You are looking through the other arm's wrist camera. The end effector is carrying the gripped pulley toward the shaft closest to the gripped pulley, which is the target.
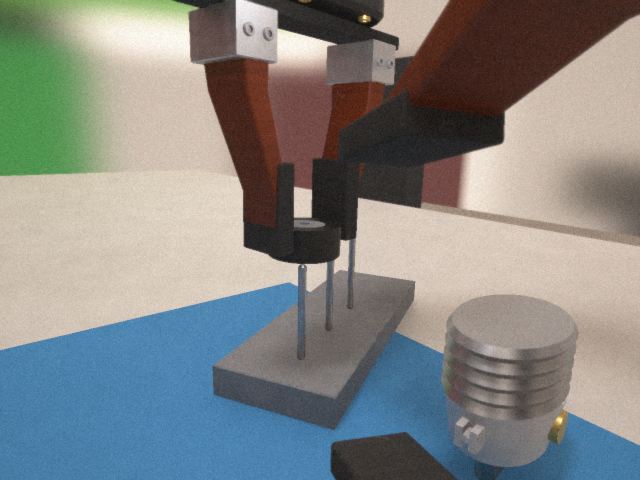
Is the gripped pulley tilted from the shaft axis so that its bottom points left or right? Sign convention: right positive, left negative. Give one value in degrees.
-1.0
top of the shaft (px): [302, 264]

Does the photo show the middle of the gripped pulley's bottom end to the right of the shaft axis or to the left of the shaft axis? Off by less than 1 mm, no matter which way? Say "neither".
neither
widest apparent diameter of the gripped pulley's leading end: 72 px
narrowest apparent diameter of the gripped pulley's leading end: 18 px
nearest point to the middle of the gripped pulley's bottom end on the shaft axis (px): [302, 252]
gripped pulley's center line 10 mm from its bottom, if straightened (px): [303, 232]
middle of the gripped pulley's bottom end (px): [303, 254]
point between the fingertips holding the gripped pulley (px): [303, 242]
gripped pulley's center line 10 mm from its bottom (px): [304, 232]
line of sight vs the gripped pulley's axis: 75.3°

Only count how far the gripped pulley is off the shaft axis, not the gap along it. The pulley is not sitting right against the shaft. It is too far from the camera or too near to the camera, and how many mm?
Too near to the camera, by 3.1 mm.
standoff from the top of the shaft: 5.6 mm
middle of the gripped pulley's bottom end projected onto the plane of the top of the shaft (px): [303, 266]
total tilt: 1.4°
